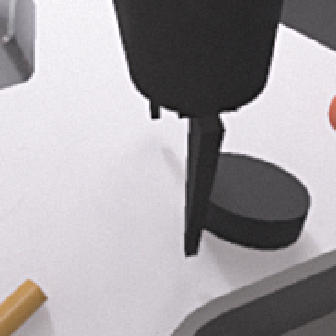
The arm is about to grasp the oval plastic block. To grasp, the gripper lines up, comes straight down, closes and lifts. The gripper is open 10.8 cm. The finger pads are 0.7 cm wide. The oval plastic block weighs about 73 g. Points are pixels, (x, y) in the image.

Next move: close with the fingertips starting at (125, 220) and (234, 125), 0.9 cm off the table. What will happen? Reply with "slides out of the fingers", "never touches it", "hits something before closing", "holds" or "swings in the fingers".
never touches it
